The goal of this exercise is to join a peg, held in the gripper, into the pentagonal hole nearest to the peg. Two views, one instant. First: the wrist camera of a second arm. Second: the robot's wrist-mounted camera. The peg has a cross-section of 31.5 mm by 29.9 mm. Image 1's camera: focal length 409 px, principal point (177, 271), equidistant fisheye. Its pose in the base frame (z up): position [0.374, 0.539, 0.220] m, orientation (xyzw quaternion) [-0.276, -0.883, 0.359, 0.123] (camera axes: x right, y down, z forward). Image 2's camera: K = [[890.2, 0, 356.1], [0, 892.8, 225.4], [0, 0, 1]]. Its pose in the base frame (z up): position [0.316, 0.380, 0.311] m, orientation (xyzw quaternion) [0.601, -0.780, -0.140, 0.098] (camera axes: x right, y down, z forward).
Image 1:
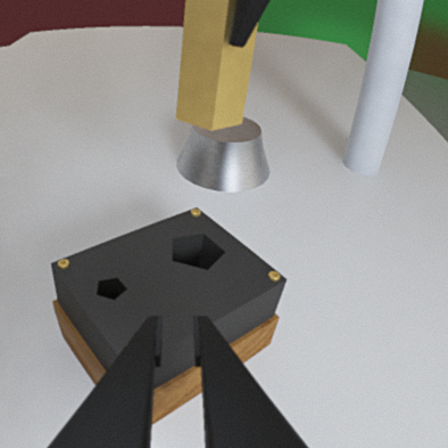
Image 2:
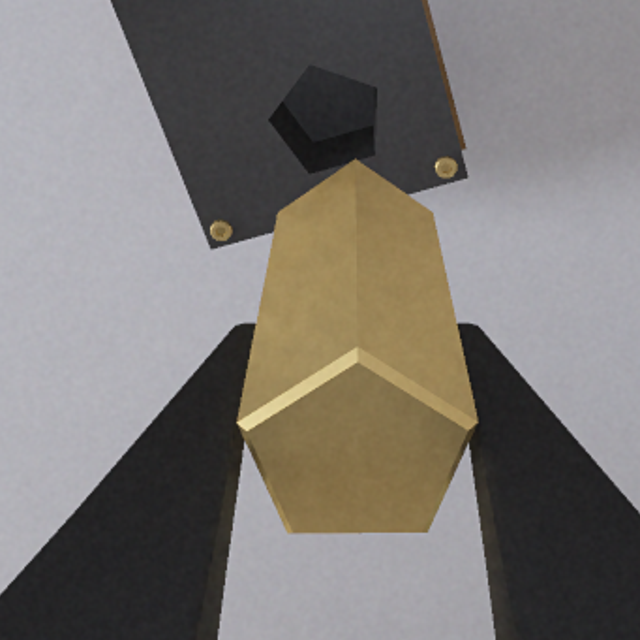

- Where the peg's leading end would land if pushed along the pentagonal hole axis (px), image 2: (354, 122)
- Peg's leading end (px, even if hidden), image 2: (355, 233)
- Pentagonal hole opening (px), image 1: (196, 250)
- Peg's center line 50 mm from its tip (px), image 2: (356, 365)
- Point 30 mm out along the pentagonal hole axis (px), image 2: (325, 156)
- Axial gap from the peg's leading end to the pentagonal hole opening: 76.7 mm
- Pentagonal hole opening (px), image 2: (327, 121)
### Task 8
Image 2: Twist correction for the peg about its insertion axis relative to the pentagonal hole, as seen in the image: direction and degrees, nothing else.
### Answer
counterclockwise 16.7°
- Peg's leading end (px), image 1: (207, 118)
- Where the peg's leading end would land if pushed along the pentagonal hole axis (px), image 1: (192, 242)
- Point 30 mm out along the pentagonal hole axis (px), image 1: (202, 206)
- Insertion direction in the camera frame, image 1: [-0.08, 0.73, 0.68]
